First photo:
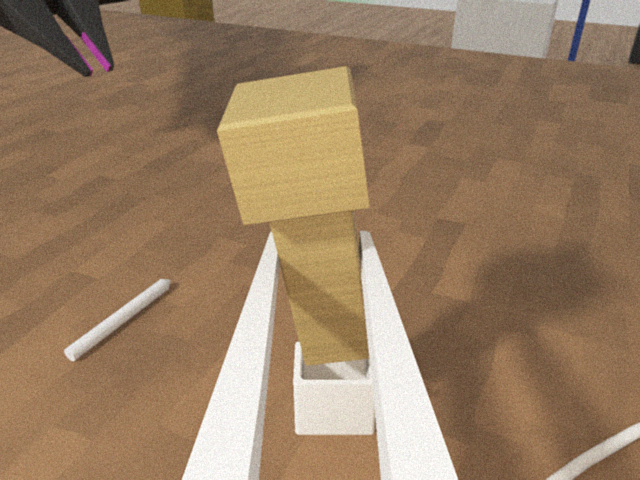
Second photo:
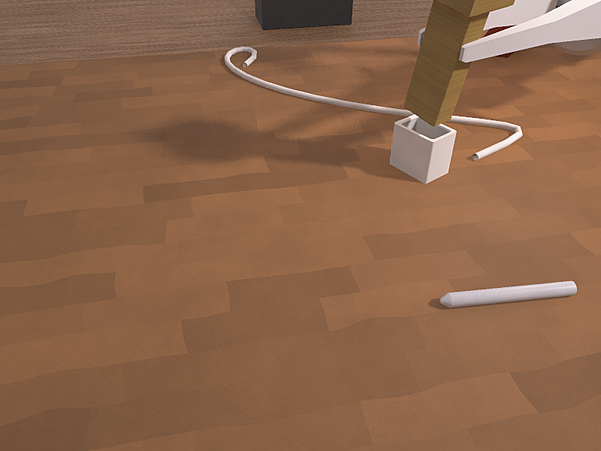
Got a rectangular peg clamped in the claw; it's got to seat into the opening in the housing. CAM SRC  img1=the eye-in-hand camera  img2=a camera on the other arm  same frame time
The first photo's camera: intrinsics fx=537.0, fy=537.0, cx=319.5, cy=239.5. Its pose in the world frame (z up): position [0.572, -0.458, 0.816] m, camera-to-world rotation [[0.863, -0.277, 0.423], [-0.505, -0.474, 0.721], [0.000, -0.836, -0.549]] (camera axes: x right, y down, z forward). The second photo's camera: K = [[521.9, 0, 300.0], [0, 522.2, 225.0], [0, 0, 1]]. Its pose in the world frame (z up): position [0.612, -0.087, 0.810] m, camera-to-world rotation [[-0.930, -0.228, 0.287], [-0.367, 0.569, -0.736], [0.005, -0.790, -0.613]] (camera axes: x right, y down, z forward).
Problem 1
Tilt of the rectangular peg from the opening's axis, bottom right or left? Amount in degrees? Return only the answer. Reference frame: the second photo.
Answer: Left, 7°
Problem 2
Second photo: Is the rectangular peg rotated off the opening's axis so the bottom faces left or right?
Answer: Left
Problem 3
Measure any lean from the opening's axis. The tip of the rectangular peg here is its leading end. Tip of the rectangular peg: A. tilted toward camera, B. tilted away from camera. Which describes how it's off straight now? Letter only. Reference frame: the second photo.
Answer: B
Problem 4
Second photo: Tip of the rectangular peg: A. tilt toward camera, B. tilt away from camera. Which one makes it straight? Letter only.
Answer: A
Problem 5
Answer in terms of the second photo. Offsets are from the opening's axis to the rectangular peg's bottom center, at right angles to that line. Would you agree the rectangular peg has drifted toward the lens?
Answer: No
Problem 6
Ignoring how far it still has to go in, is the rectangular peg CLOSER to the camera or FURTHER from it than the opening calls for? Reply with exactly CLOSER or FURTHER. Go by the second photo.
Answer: FURTHER
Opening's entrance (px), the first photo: (335,362)
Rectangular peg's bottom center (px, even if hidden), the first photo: (338,348)
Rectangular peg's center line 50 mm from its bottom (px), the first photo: (314,221)
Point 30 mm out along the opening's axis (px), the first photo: (337,293)
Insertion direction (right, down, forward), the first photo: [0.00, 0.84, 0.55]
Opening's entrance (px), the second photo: (425,127)
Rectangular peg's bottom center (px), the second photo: (426,113)
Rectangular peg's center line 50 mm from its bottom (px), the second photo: (456,21)
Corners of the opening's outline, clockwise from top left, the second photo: (400,123), (418,115), (450,130), (432,139)
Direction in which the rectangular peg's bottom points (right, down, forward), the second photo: [-0.10, 0.70, 0.70]
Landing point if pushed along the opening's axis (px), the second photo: (424,126)
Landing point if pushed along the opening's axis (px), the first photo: (338,363)
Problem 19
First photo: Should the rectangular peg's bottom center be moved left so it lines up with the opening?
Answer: Yes
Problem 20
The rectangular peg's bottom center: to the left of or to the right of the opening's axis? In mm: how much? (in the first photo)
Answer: Right, 1 mm
